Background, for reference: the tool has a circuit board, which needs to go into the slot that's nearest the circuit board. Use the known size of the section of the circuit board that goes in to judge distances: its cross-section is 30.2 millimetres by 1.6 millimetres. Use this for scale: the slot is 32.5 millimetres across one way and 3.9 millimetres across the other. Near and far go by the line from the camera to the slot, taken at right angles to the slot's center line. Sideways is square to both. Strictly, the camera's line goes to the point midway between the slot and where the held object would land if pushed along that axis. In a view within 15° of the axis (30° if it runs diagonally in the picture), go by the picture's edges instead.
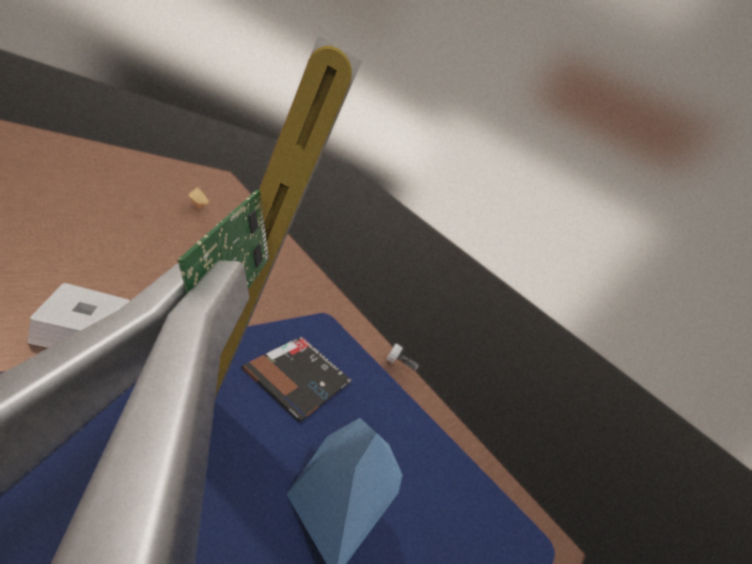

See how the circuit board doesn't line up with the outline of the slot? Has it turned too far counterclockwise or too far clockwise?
counterclockwise
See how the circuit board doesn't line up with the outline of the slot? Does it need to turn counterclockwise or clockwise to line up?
clockwise
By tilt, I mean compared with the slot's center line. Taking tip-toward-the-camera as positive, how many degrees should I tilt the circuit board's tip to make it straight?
-5 degrees
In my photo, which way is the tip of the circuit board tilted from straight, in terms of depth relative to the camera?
Toward the camera
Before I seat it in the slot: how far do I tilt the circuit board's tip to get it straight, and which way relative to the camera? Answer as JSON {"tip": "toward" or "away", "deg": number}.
{"tip": "away", "deg": 5}
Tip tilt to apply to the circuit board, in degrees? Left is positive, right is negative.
+4°
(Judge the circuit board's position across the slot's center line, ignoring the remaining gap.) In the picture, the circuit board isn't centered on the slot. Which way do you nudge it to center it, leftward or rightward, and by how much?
Rightward, 1 mm
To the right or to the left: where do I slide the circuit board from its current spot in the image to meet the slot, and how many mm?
To the right, 1 mm
